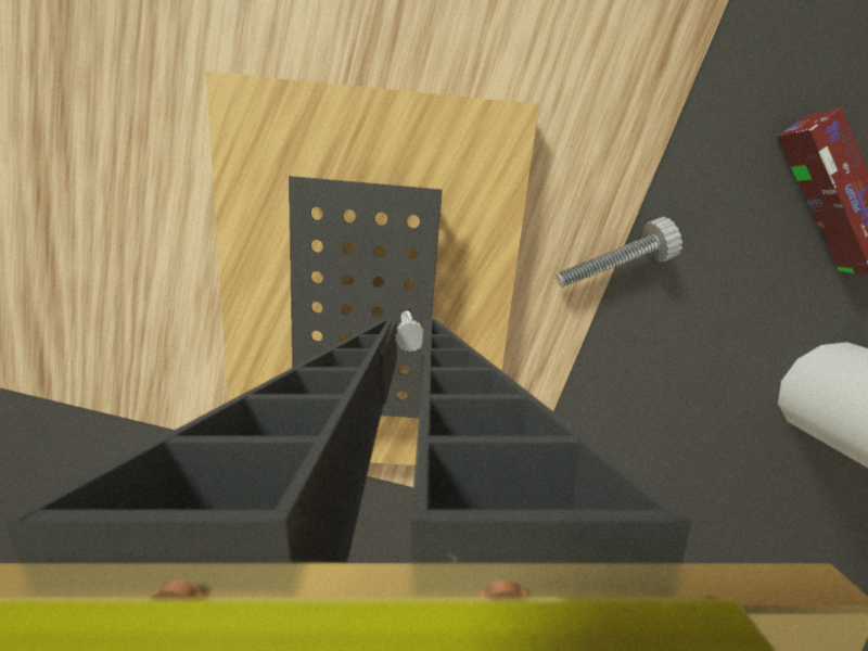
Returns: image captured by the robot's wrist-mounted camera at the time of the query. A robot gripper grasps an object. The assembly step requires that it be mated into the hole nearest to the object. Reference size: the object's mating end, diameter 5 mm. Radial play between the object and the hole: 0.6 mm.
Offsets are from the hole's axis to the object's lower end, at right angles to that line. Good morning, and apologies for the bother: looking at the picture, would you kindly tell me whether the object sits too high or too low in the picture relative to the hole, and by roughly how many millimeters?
Too high, by 3.5 mm

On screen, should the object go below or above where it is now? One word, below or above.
below

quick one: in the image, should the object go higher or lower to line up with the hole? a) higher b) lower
b

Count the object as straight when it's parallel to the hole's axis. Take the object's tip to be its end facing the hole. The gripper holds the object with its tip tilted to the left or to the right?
The tip is tilted to the left.

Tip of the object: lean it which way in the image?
Right

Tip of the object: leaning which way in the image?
Left
